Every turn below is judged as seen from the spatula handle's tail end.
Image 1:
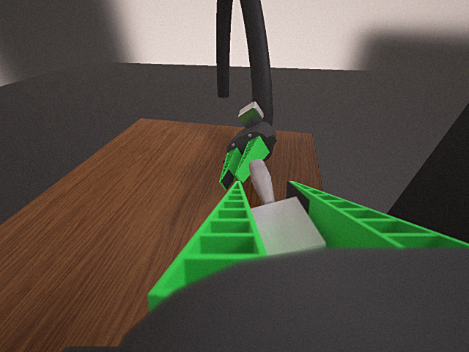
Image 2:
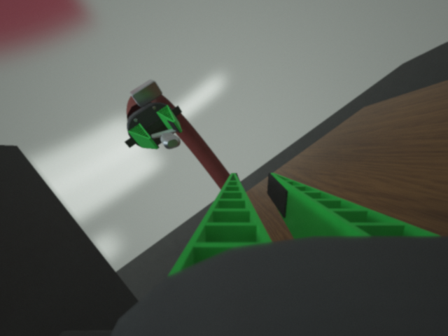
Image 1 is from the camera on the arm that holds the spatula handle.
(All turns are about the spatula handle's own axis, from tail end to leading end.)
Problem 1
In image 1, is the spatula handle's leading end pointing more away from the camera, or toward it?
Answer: Away
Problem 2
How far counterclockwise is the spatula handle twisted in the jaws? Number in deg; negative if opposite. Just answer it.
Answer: 18
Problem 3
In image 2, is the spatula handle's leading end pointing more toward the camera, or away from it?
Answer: Toward
